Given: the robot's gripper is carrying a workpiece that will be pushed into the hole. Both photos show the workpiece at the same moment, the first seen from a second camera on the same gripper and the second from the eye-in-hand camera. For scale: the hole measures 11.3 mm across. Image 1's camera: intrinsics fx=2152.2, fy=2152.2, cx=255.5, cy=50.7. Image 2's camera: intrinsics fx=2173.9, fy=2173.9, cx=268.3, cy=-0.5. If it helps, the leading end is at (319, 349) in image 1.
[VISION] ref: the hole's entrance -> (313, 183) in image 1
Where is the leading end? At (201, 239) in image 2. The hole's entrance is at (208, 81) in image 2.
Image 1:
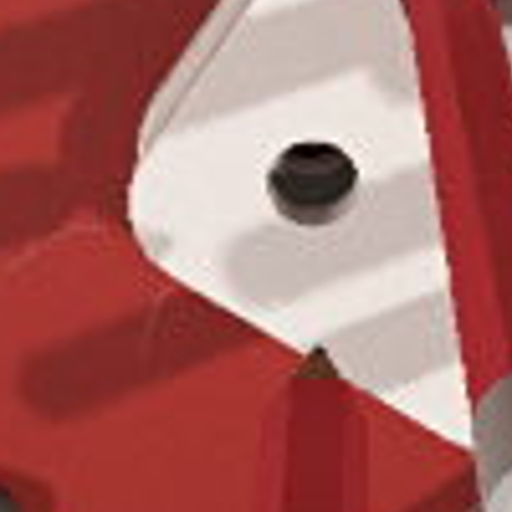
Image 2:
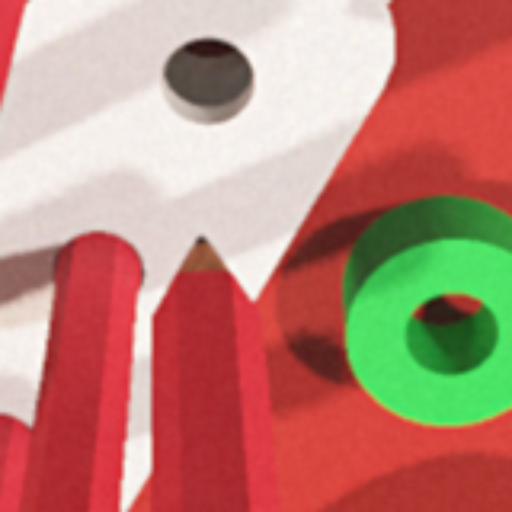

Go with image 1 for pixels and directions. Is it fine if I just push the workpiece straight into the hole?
Yes. It's lined up and straight, so slide it straight in.
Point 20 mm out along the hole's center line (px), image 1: (314, 255)
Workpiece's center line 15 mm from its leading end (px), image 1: (315, 421)
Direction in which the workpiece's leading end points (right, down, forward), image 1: [0.05, -0.33, 0.94]
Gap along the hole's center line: 41.6 mm
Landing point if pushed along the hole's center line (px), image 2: (205, 79)
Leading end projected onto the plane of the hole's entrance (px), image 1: (315, 186)
